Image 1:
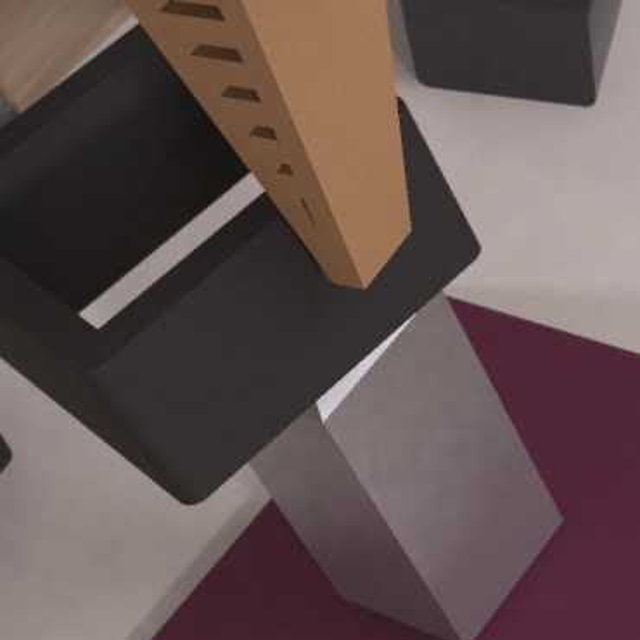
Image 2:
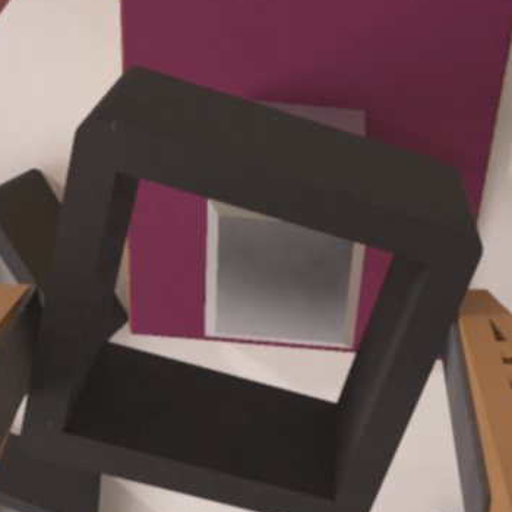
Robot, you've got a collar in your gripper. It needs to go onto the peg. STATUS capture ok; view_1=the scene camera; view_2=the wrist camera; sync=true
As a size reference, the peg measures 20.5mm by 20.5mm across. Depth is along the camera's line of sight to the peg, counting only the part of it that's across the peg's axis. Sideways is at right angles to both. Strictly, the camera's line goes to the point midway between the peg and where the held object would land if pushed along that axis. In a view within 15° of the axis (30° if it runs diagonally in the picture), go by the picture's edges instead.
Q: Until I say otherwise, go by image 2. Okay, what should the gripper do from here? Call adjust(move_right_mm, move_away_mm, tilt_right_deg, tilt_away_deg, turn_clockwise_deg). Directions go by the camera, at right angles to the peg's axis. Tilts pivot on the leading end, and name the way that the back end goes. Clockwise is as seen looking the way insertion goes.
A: adjust(3.8, 7.2, 0, 2, -12)
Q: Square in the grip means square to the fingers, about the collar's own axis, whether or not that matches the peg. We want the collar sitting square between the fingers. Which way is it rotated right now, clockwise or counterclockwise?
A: Right now it's rotated clockwise, by 17°.
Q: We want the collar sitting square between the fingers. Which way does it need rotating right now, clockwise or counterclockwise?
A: It needs rotating counterclockwise, by 17°.
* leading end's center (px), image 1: (236, 302)
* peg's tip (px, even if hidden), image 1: (307, 320)
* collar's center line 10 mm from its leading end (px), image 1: (188, 232)
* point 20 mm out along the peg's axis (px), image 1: (223, 183)
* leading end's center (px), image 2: (253, 268)
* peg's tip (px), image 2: (283, 282)
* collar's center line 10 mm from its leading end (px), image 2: (245, 309)
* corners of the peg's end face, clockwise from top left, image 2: (218, 215), (355, 227), (342, 343), (215, 332)
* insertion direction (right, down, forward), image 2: [0.01, -0.52, 0.85]
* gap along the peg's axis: 11.4 mm
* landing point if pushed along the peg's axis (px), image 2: (261, 227)
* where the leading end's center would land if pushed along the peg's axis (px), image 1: (284, 377)
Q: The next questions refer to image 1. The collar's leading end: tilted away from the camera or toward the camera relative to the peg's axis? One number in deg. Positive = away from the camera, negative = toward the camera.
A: +1
